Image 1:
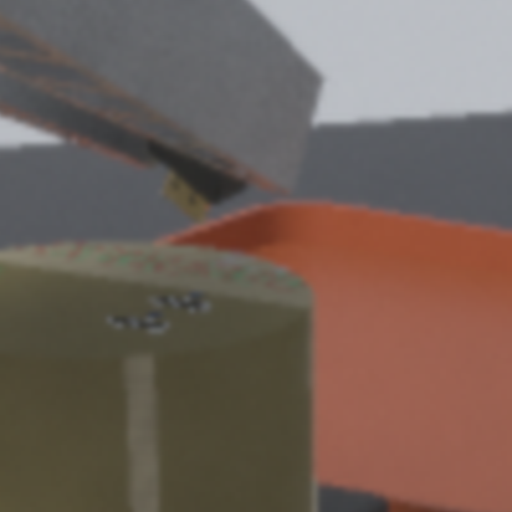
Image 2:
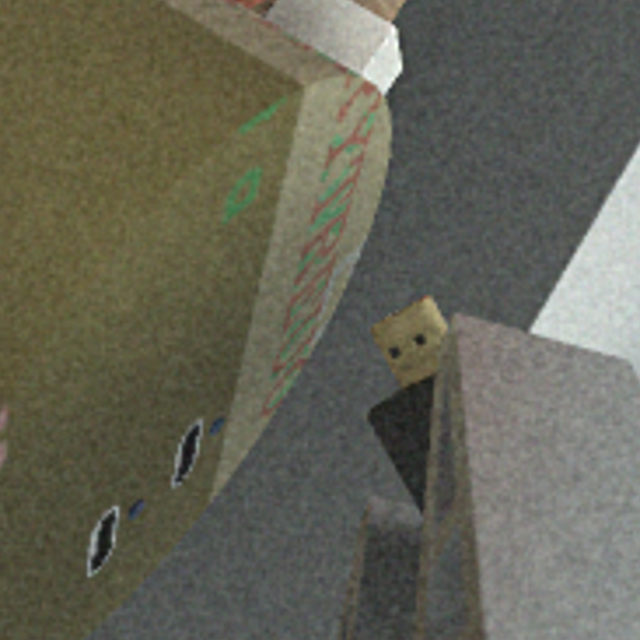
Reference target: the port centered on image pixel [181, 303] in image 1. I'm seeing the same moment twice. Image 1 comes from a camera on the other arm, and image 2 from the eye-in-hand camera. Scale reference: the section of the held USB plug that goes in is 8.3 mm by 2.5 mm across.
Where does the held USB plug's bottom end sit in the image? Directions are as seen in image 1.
(183, 206)
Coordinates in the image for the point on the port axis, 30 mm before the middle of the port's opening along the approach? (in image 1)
(174, 93)
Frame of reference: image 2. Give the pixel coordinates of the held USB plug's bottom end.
(398, 311)
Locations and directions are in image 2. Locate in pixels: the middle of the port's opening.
(187, 453)
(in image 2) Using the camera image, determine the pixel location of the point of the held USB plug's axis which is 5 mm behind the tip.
(423, 356)
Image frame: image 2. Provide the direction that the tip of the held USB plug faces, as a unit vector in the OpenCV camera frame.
[-0.49, -0.87, 0.04]
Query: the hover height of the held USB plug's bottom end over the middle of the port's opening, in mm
9
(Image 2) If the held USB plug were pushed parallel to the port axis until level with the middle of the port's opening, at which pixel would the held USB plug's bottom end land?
(323, 263)
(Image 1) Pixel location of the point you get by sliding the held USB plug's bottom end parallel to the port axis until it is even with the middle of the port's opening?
(185, 263)
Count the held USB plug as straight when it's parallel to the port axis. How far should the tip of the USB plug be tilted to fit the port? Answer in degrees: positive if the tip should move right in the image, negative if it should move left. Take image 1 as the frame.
+16°
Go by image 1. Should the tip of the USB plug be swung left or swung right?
It should be swung right.
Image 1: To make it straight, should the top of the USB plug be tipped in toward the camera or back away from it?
It should be tipped 27 degrees back away from the camera.
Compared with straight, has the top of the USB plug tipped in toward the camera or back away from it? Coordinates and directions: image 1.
It has tipped 27 degrees in toward the camera.
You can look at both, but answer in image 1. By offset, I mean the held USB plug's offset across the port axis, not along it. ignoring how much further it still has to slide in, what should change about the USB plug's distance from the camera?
make it closer
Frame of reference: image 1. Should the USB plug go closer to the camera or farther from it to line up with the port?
Closer
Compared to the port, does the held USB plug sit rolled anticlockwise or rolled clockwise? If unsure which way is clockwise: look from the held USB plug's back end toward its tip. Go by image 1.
Clockwise
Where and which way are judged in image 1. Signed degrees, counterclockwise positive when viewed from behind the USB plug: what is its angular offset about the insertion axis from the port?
-10
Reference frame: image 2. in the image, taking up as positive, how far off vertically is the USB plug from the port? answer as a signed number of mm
+22 mm
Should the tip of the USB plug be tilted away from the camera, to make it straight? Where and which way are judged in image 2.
Yes
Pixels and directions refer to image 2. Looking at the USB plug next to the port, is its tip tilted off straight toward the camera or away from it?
Its tip is tilted off toward the camera.
